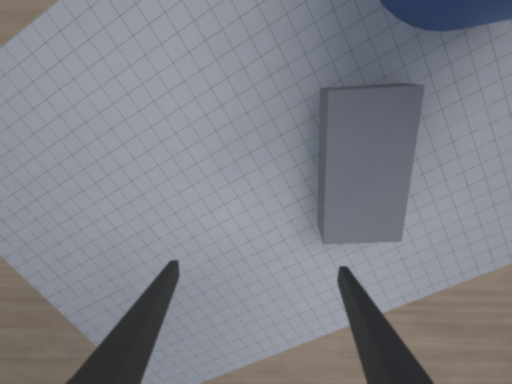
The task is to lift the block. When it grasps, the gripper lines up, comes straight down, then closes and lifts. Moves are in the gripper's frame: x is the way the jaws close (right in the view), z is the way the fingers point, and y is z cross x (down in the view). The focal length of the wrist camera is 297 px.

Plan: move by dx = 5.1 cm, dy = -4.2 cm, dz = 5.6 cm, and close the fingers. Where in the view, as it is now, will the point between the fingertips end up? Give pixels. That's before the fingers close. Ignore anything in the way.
(363, 136)

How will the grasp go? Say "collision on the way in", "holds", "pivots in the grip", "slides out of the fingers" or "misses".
holds

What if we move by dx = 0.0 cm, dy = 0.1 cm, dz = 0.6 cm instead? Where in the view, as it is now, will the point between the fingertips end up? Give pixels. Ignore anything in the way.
(258, 261)

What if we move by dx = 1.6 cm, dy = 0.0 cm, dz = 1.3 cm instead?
(295, 252)

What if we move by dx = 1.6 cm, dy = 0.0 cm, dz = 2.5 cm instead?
(294, 238)

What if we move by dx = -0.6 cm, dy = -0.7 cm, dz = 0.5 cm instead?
(244, 248)

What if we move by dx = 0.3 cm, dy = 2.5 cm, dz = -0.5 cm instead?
(264, 328)

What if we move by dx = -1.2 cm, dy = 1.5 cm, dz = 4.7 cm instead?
(238, 237)
